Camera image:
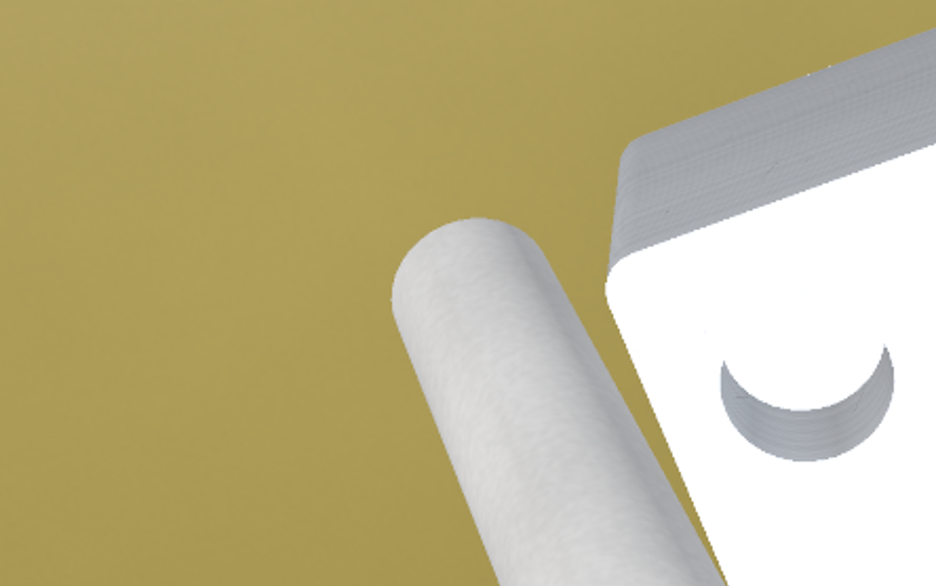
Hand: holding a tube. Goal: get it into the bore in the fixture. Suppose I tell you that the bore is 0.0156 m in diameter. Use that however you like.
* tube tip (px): (472, 293)
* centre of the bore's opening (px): (807, 382)
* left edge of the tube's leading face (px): (391, 298)
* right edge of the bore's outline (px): (893, 388)
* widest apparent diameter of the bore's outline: 174 px
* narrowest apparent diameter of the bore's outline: 159 px
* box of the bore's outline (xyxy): [719, 301, 894, 461]
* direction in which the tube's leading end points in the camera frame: [-0.28, -0.47, 0.84]
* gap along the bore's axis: 6.4 mm
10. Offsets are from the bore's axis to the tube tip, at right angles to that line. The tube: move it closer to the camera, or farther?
Farther
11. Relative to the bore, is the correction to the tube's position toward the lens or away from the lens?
Away from the lens
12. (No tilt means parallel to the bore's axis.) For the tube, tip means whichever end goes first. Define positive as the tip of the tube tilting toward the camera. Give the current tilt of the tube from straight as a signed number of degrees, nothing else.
4
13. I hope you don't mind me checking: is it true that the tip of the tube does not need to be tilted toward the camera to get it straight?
Yes
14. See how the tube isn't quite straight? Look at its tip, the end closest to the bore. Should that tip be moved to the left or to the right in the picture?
Right
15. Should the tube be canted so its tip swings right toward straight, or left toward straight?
Right
